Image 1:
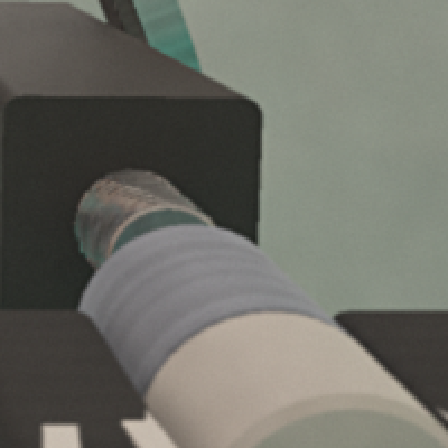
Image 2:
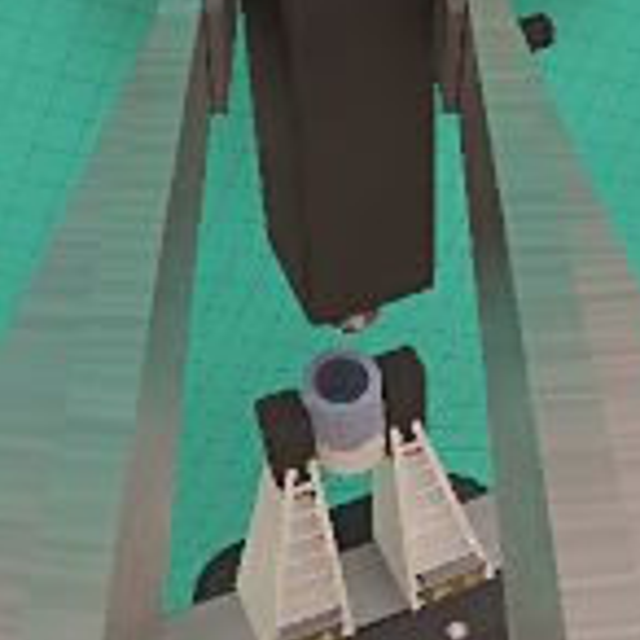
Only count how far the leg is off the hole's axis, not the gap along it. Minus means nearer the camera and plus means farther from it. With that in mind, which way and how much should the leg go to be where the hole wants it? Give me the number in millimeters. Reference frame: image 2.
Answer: -3.0 mm

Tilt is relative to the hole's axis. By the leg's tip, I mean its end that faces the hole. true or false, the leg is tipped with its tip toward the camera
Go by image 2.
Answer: true

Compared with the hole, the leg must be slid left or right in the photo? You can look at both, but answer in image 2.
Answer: Left
